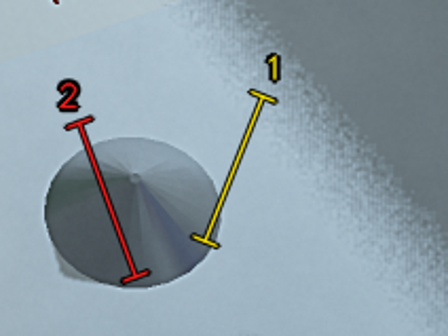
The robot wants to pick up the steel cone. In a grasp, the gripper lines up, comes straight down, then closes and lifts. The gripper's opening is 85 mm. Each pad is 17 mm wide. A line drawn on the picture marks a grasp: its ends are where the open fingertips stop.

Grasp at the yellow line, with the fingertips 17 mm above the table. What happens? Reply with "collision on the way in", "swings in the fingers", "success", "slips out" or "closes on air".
closes on air
